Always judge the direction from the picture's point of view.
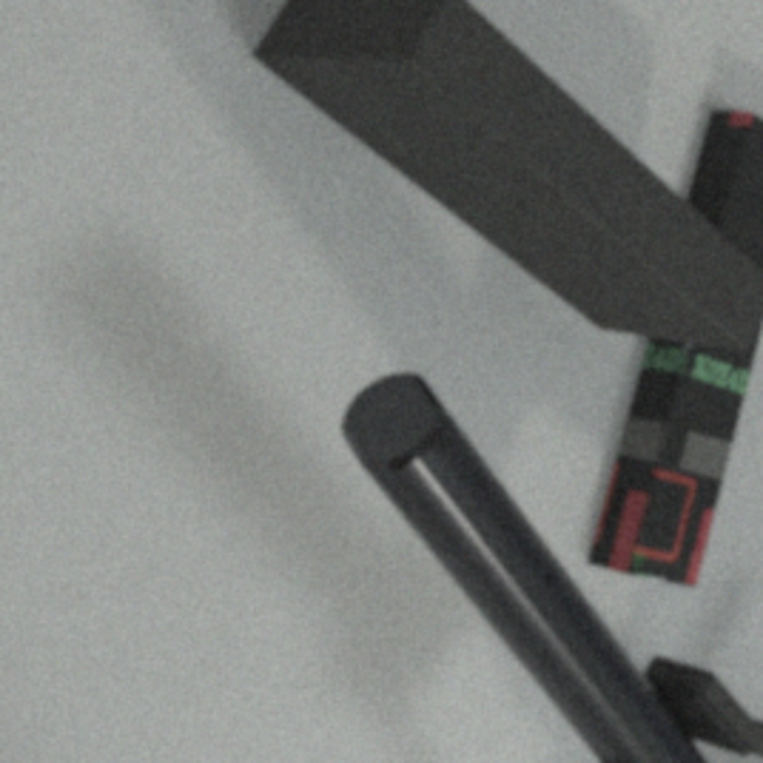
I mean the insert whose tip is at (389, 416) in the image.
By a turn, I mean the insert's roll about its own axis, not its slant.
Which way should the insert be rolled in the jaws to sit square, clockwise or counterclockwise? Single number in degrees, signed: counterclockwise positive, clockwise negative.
26
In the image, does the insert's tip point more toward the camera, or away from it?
Toward
